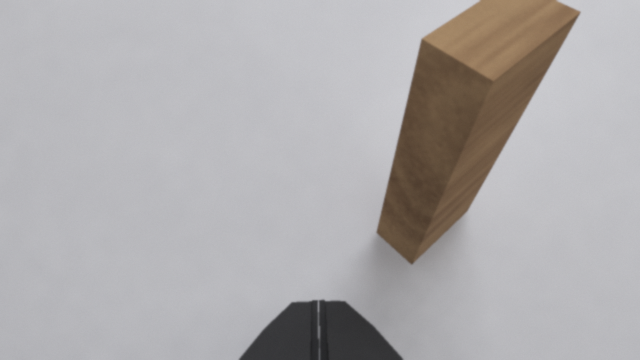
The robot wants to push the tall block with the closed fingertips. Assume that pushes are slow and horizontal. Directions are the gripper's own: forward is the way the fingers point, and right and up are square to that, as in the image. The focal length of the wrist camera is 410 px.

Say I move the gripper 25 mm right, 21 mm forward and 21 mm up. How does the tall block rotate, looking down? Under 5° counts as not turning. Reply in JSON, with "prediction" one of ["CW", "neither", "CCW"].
{"prediction": "CW"}

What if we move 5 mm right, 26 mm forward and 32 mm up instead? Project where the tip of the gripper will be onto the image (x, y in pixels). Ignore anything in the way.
[331, 178]

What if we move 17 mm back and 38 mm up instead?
[316, 187]

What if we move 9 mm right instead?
[349, 307]
